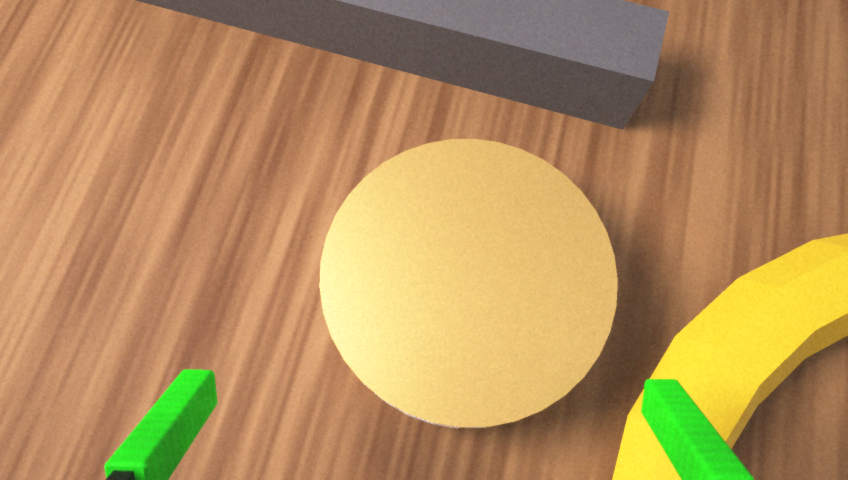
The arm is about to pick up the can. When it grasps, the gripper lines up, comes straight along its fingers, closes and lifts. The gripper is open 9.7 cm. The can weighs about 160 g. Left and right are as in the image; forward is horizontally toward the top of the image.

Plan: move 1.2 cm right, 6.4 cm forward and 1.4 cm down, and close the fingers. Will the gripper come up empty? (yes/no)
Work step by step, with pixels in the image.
Open fingertips: [301, 161] and [640, 167]
Their height above the table: 4.4 cm
Way in: clear.
Between the pads: nothing. They close 0.9 cm short of it.
Answer: yes
